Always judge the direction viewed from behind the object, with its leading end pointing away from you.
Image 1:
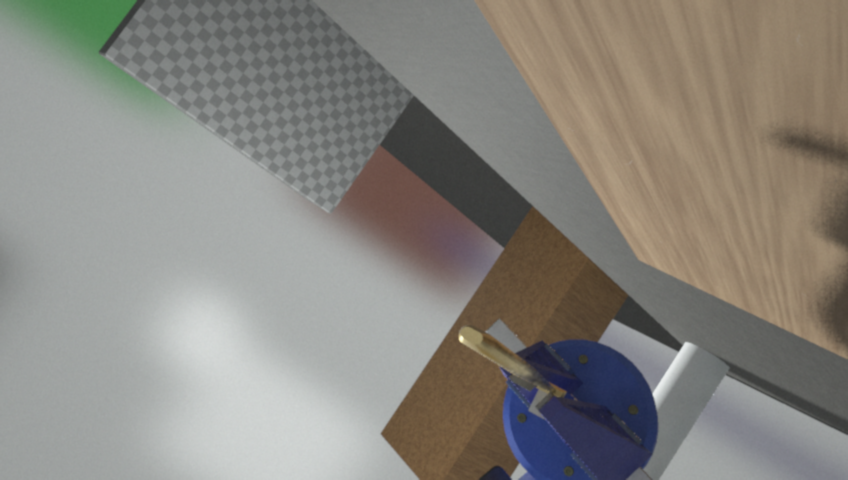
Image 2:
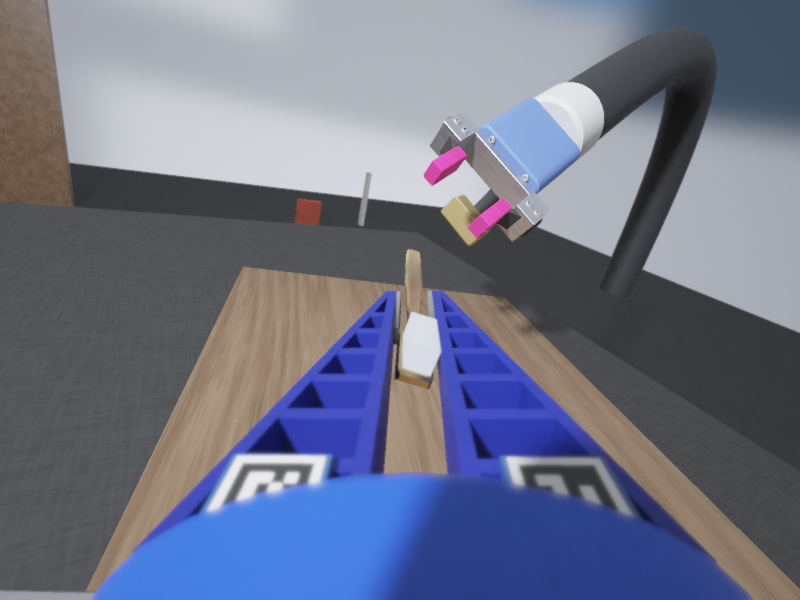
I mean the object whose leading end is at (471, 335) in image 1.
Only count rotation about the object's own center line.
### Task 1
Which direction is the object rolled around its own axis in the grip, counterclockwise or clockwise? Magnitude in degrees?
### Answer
Clockwise, 19.4°

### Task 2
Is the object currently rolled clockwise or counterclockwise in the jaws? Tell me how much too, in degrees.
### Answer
Clockwise, 19.4°
